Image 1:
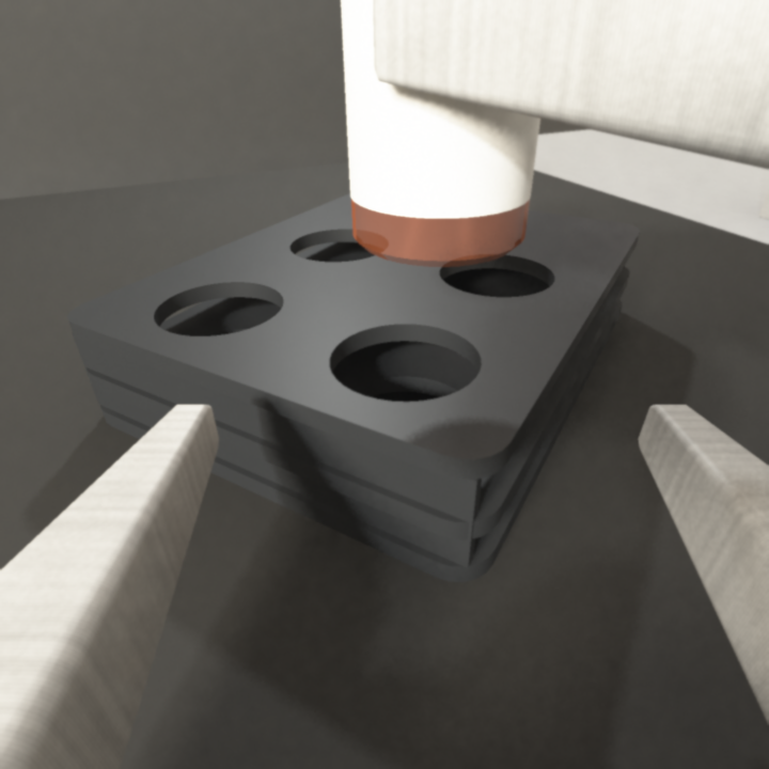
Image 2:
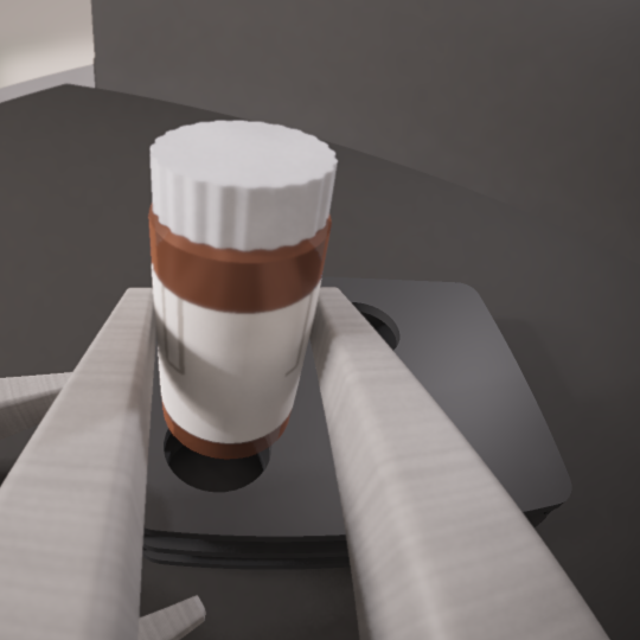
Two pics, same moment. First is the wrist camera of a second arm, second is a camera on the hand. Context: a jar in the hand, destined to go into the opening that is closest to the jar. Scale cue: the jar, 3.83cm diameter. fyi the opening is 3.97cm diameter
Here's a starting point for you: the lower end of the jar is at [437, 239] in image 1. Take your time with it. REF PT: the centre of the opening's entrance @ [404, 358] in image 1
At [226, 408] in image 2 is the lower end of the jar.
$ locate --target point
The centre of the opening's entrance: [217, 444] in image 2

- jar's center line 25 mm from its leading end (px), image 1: [442, 117]
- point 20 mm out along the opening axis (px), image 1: [405, 287]
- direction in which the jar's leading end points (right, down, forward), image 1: [0.02, 0.84, 0.55]
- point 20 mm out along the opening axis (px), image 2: [219, 413]
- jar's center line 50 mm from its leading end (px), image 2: [236, 276]
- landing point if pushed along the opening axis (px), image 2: [222, 462]
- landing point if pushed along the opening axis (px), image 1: [433, 362]
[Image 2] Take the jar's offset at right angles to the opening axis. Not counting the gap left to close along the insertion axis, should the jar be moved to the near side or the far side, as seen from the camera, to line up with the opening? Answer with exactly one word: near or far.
far
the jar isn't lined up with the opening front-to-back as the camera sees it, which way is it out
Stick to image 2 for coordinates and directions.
forward, toward the camera
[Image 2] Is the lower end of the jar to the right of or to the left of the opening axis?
right
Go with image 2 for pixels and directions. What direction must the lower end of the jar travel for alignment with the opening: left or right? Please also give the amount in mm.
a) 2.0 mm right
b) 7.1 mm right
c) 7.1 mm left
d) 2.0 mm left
d
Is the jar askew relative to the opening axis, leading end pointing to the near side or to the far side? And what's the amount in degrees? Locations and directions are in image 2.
0 degrees
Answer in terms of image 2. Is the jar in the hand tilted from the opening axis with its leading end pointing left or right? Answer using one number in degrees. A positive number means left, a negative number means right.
0
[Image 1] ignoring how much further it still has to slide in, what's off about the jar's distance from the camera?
it's too close
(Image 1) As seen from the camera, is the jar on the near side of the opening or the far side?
near
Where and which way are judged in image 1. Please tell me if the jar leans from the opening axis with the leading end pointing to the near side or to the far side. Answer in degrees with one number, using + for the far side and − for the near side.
0
